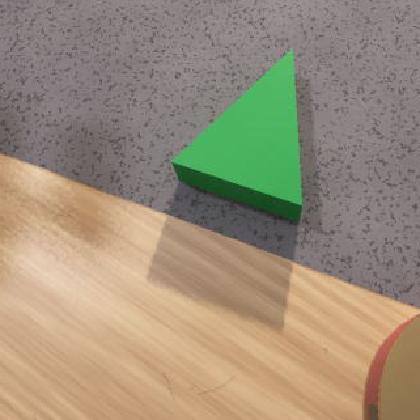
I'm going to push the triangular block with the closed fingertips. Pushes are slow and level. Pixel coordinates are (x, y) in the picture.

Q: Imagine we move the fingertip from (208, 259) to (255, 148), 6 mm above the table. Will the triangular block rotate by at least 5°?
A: No.
